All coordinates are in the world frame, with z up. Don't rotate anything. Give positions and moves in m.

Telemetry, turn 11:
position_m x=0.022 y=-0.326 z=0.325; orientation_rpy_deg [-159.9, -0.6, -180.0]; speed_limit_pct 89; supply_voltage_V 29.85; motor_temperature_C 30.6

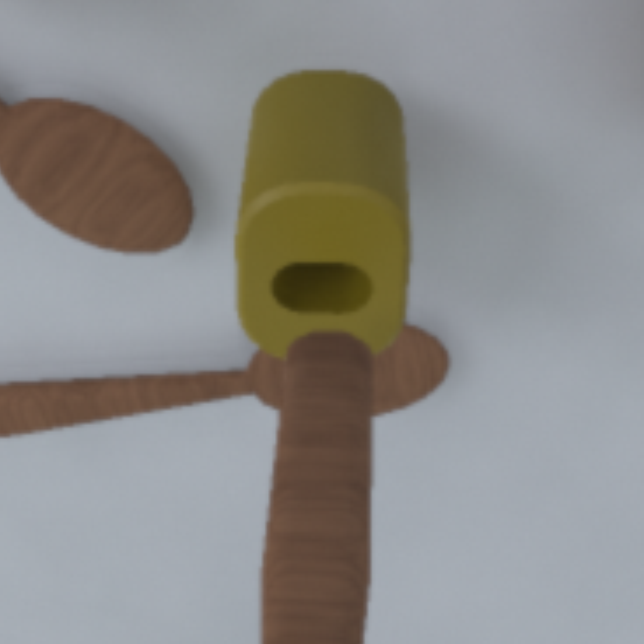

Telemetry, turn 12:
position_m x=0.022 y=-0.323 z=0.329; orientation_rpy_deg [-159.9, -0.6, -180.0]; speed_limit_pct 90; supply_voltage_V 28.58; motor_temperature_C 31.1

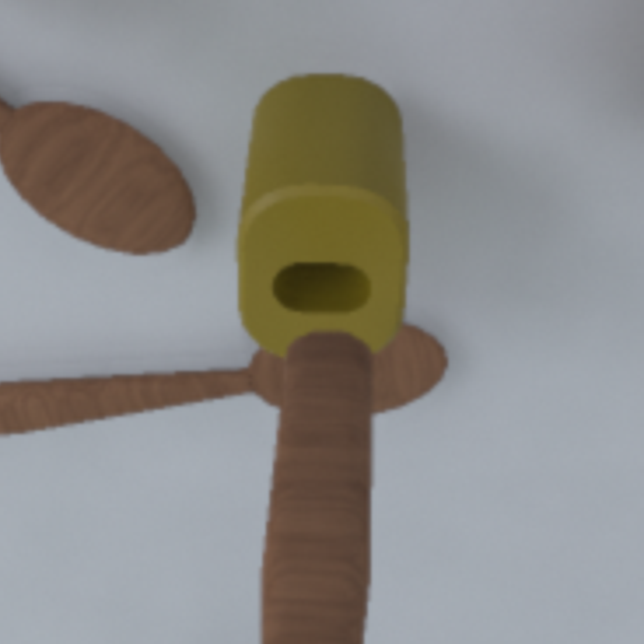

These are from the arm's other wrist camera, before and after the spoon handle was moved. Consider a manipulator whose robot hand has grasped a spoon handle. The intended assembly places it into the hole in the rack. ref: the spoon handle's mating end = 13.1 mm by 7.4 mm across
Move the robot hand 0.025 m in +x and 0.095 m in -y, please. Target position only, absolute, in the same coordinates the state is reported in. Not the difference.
x=0.047 y=-0.418 z=0.329

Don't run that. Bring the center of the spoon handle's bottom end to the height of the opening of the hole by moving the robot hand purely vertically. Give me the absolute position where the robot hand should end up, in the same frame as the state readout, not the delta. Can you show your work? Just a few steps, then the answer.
Now at x=0.022 y=-0.323 z=0.329
Move by x=0.000 y=0.000 z=-0.012
x: 0.022 + 0.000 = 0.022
y: -0.323 + 0.000 = -0.323
z: 0.329 - 0.012 = 0.317
Final answer: x=0.022 y=-0.323 z=0.317

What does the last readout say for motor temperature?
31.1 C

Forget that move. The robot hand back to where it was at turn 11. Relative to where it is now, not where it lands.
x=0.000 y=-0.003 z=-0.004
